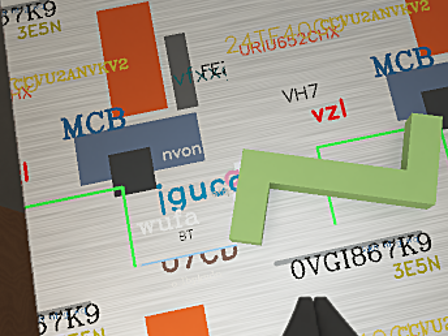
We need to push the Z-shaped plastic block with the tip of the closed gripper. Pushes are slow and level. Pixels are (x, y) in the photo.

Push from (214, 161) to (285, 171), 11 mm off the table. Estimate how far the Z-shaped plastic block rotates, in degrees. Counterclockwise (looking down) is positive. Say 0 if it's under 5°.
0
